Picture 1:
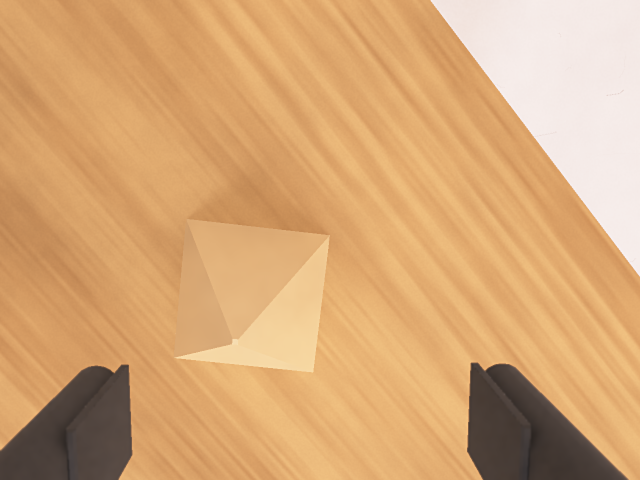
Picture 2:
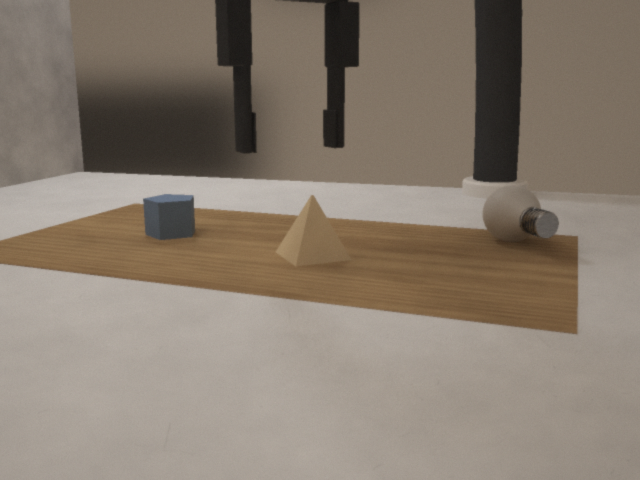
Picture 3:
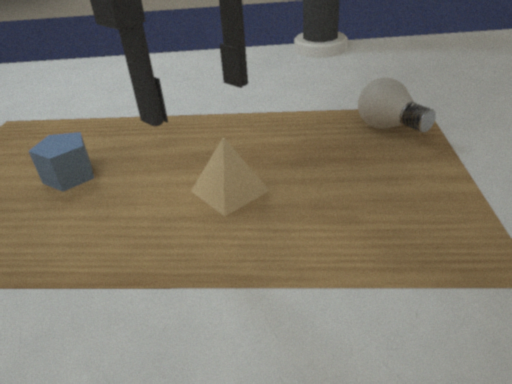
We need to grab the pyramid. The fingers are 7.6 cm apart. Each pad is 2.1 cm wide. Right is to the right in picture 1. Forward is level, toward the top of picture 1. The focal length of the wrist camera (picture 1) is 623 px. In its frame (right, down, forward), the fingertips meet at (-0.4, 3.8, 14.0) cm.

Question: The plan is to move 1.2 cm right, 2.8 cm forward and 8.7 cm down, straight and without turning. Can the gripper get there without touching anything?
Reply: No

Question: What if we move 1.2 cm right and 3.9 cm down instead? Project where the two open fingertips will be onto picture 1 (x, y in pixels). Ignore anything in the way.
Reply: (208, 353) and (472, 352)

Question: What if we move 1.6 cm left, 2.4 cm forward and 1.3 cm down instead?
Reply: (73, 293) and (391, 292)

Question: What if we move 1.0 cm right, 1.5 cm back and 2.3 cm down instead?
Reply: (196, 427) and (482, 424)

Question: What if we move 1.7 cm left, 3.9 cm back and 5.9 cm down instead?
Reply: (133, 449) and (366, 447)

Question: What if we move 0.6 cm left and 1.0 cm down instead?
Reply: (117, 393) and (433, 391)

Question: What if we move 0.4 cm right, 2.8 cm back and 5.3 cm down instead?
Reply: (193, 426) and (433, 424)
